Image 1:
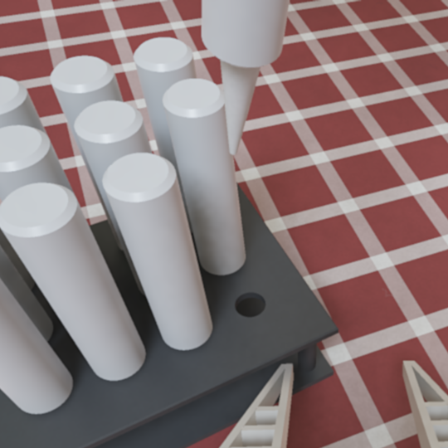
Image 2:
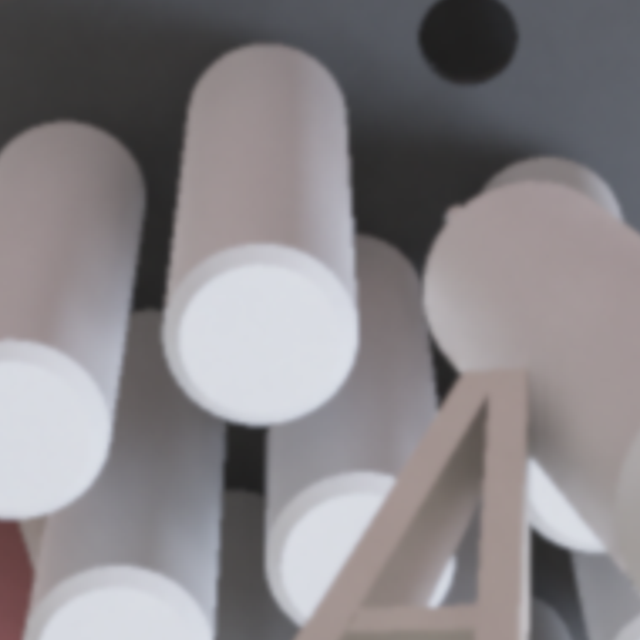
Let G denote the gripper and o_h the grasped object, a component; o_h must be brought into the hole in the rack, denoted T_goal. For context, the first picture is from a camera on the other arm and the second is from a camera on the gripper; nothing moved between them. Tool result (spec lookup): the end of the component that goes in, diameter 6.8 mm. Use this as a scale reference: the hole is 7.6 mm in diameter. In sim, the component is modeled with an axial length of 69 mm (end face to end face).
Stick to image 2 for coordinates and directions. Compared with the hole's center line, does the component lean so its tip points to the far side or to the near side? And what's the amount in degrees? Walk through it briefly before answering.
Tip at [457, 217]
30 mm back along its center line: [558, 314]
If it were straight, that would be at [486, 399]
The difference has a component of 67.1 px to the near side
At about 17.77 px/mm, that's 67.1 / 17.77 = 3.8 mm
Its back end leans asin(3.8 / 30) = 7° that way, so its tip points to the far side
Answer: far side, 7°

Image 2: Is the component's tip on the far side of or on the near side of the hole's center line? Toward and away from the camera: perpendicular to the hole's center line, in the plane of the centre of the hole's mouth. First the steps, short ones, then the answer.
Image 2: tip at [457, 217], hole at [468, 37]
Image 1: tip at [233, 151], hole at [250, 304]
Let g be the gap along the axis, d the offset away from image 2's camera, and s the offset to the right in image 2
s ≈ -2.9 mm
In image 2 it looks 10.8 mm out along the axis: 0.27 g + 0.96 d + 0.02 s = 10.8
In image 1 it looks 28.1 mm out along the axis: 0.59 g - 0.12 d - 0.8 s = 28.1
Solving: g = 43.5 mm, d = -0.9 mm
Answer: near side

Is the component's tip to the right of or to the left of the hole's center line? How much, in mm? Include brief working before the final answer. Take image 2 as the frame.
Tip at [457, 217], hole at [468, 37]
Gap along the axis ≈ 43.7 mm
Pushed straight in, it lands at [428, 33]
Its miss has a component of 38.8 px left
Scale that way ≈ 13.28 px/mm
Offset = 38.8 / 13.28 = 2.9 mm
Answer: left, 2.9 mm

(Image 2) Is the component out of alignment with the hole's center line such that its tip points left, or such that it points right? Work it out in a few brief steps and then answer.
Tip at [457, 217]
30 mm back along its center line: [558, 314]
If it were straight, that would be at [486, 399]
The difference has a component of 86.0 px right
At about 19.18 px/mm, that's 86.0 / 19.18 = 4.5 mm
Its back end leans asin(4.5 / 30) = 9° that way, so its tip points left
Answer: left

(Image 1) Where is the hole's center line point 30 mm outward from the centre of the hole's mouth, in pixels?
[239, 217]

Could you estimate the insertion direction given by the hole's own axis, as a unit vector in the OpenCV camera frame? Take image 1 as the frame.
[-0.05, 0.56, 0.83]

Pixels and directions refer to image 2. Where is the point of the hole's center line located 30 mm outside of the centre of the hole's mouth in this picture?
[492, 156]

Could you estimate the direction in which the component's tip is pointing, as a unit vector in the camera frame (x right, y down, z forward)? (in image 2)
[-0.22, -0.14, 0.97]

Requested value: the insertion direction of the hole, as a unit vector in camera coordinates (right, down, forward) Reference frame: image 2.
[-0.10, -0.29, 0.95]

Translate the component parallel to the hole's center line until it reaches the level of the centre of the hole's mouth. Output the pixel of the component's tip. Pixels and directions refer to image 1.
[250, 294]

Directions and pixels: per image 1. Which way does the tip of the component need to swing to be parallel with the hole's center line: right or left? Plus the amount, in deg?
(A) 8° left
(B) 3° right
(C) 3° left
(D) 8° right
D
